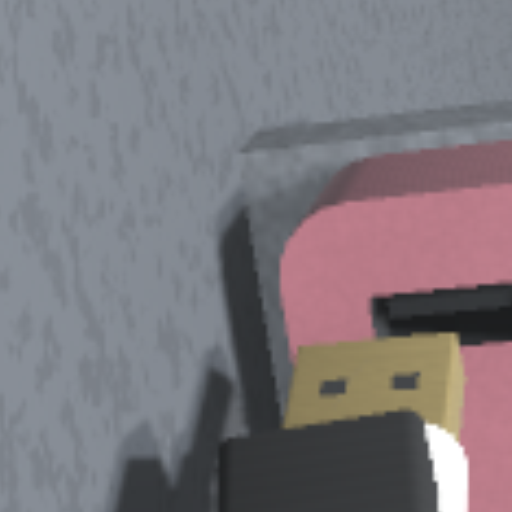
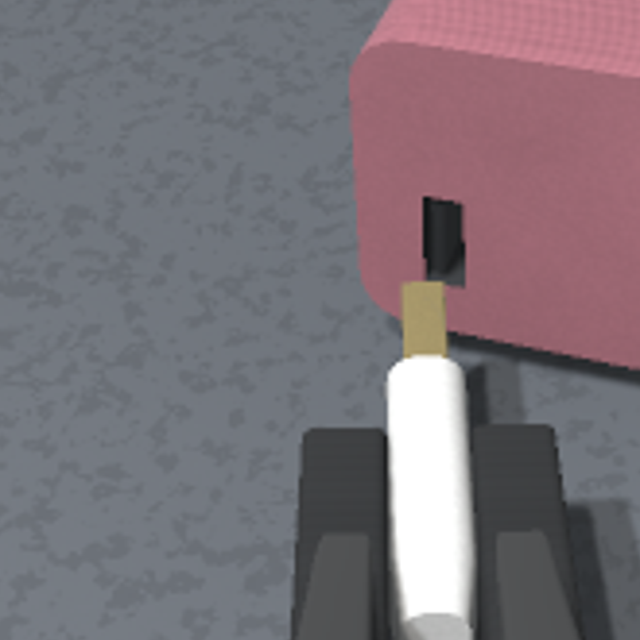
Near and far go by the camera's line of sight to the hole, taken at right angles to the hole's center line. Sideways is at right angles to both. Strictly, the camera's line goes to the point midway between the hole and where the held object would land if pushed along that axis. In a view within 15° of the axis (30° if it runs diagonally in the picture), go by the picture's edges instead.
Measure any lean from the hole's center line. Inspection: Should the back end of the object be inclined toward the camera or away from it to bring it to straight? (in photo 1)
The back end should be inclined 16° toward the camera.
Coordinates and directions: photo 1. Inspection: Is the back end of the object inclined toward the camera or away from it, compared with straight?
The back end is inclined 16° away from the camera.
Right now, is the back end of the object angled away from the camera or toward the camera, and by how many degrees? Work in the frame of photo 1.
Away from the camera, 16 degrees
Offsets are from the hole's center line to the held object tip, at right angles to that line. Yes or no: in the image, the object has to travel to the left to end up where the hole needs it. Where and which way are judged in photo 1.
No
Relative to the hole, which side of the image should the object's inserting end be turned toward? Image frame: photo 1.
Right
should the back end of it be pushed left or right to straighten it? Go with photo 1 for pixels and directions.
left
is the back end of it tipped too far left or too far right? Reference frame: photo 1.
right
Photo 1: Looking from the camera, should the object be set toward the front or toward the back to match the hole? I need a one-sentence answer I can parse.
It should be set toward the front.
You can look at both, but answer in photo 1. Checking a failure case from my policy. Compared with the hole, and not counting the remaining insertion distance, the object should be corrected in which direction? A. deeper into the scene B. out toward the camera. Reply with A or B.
B
